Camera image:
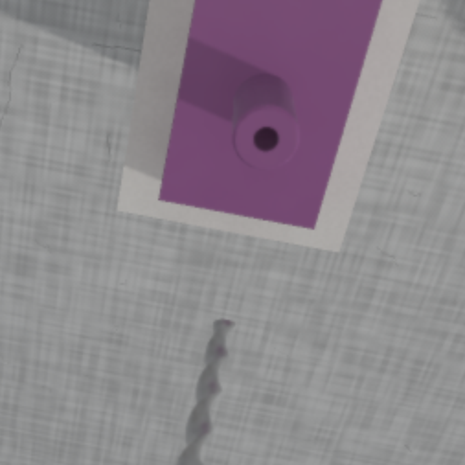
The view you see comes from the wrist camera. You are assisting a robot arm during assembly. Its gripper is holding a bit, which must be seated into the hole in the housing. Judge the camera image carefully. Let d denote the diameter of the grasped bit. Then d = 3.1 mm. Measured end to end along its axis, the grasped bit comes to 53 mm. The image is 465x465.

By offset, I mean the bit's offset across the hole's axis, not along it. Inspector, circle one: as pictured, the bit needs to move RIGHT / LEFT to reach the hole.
Right
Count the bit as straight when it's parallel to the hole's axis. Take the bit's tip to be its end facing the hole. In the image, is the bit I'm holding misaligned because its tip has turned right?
Yes
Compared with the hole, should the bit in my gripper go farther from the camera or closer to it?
It should go closer to the camera.
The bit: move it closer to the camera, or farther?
Closer
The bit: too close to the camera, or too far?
Too far
